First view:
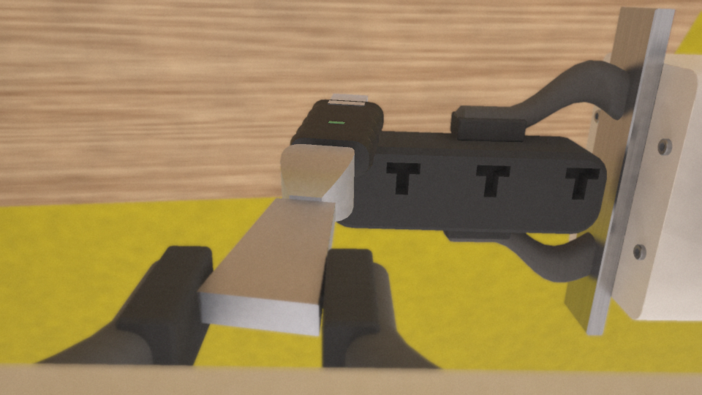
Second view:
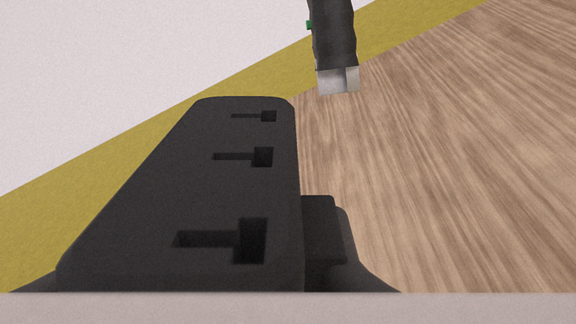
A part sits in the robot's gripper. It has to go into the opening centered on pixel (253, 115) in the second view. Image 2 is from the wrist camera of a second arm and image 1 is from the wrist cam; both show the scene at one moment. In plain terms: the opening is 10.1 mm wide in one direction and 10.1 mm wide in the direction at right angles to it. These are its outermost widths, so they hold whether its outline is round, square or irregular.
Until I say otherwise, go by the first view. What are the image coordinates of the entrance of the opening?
[402, 178]
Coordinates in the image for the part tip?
[350, 110]
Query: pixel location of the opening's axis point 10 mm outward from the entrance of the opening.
[406, 190]
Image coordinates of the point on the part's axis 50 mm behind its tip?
[314, 189]
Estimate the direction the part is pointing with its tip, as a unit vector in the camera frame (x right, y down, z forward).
[0.15, -0.46, 0.88]
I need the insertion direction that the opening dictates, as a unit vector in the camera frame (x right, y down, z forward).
[-0.01, -0.35, 0.94]
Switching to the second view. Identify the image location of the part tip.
[338, 93]
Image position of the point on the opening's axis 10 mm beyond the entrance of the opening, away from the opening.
[252, 70]
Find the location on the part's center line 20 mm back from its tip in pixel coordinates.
[329, 12]
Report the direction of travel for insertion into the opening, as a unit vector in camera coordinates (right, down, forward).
[0.00, 0.94, 0.34]
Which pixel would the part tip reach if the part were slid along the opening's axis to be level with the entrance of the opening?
[338, 99]
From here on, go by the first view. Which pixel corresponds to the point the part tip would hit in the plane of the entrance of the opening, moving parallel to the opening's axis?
[350, 109]
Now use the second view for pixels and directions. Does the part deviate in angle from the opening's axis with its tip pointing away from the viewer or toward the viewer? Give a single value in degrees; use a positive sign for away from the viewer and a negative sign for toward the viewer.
-9
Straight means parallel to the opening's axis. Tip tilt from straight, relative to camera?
9° toward the camera.
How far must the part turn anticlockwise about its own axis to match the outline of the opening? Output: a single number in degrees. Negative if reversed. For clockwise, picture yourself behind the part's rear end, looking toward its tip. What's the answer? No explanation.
-1
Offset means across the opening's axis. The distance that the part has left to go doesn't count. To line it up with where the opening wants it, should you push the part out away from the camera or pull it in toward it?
Pull in
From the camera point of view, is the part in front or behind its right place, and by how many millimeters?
Behind, 17.0 mm
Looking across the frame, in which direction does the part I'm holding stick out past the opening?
To the right.
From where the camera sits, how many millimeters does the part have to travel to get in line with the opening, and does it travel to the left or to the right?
20.2 mm, to the left
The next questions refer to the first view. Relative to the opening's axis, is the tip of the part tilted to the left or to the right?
right
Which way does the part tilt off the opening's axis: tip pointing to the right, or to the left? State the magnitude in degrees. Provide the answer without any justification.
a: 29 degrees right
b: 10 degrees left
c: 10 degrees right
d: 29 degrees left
c
